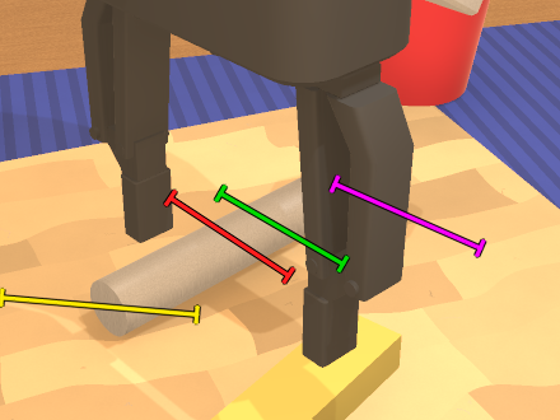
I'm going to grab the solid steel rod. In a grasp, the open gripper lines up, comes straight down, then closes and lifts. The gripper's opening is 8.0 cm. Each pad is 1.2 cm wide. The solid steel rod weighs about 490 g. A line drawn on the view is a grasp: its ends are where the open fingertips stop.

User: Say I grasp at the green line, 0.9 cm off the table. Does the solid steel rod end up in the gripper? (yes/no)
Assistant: yes
